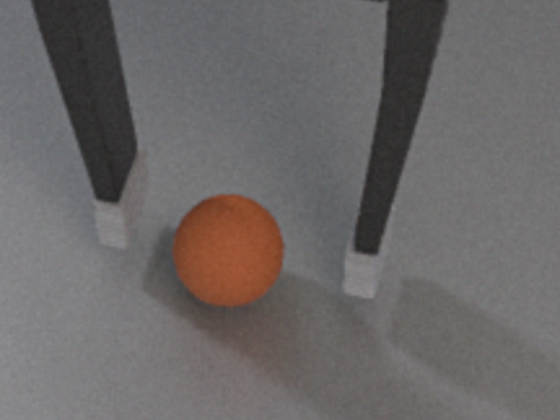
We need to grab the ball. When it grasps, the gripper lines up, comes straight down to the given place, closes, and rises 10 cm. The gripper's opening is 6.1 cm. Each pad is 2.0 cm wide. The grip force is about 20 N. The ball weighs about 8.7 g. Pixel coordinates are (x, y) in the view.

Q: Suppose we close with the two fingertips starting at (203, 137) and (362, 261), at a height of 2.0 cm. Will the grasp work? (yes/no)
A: no
